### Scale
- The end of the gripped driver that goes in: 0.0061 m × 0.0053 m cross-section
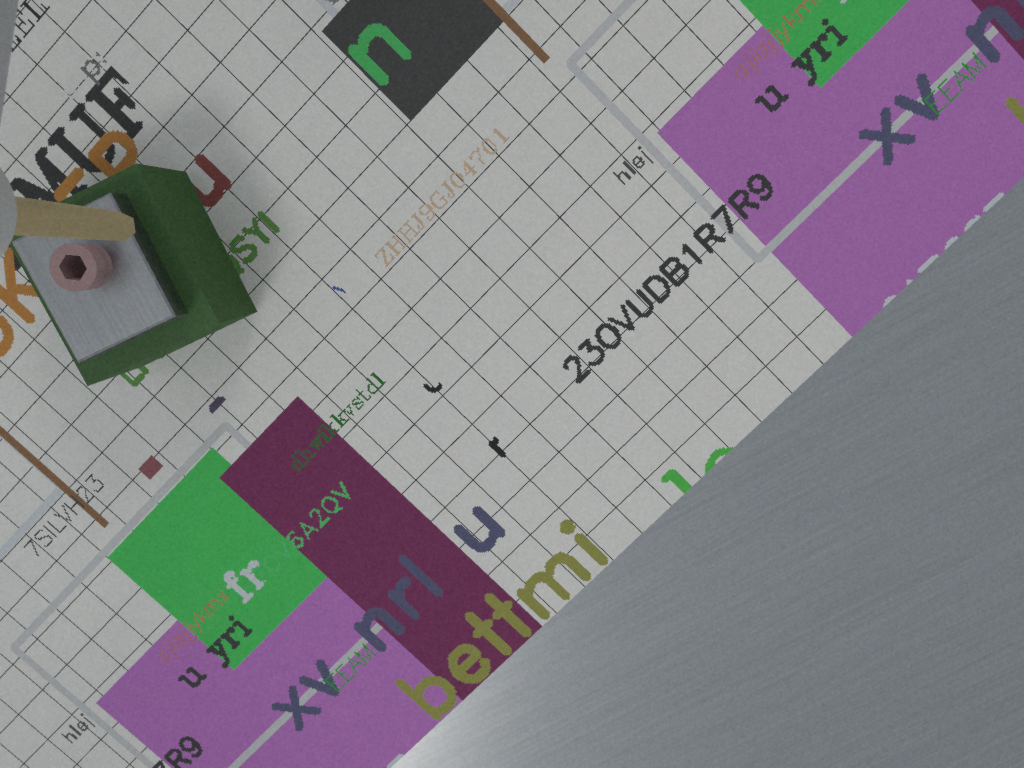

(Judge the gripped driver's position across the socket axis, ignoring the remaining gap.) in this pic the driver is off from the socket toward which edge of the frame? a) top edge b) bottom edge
a
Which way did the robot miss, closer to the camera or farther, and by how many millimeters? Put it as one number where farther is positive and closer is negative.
-25.2 mm
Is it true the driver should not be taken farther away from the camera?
No
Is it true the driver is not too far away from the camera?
Yes
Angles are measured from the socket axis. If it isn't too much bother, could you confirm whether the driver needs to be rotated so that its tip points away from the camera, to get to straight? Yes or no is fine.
No
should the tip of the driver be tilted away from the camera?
no
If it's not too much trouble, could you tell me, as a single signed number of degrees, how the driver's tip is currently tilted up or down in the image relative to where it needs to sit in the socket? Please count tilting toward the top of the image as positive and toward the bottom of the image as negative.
-2°
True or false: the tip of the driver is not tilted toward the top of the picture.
True
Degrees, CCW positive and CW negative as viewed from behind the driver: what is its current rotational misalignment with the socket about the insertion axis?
-20°
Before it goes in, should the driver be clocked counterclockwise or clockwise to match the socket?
counterclockwise
